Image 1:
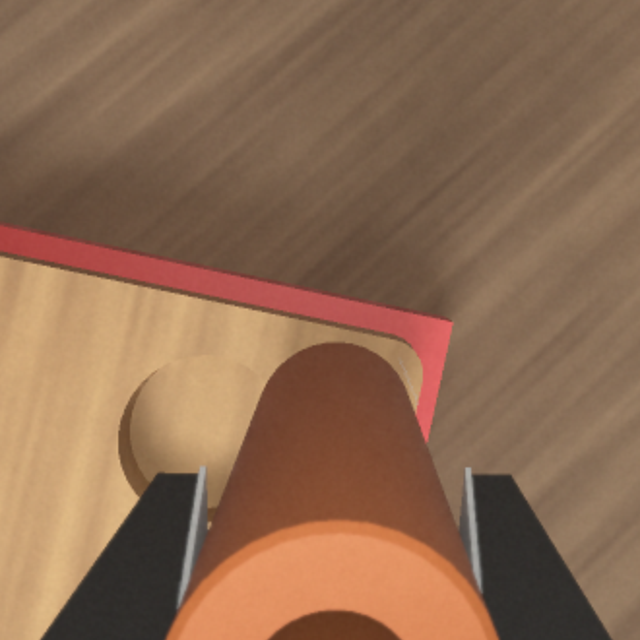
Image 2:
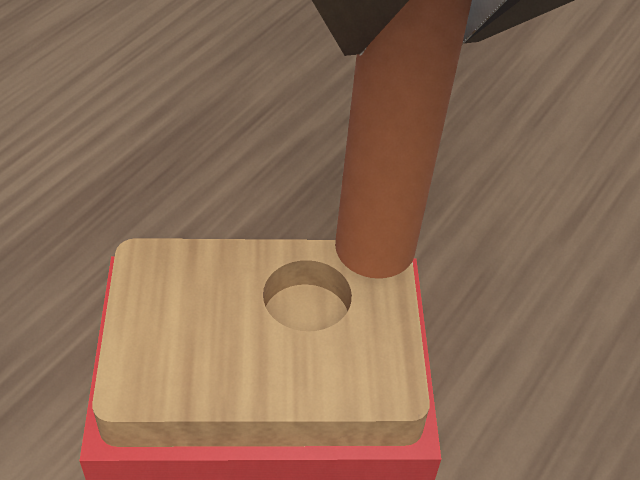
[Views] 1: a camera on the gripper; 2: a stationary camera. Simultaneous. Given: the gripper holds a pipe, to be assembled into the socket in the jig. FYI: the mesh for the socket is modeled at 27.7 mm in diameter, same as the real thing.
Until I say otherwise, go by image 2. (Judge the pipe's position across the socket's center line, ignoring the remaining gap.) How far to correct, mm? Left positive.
19.4 mm
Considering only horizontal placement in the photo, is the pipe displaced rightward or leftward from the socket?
It's displaced rightward.
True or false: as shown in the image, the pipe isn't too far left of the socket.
True
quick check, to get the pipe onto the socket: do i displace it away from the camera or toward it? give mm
toward the camera, 11.5 mm
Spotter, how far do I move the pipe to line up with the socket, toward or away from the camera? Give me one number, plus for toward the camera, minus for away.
+11.5 mm
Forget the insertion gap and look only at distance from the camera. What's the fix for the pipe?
Move it toward the camera.
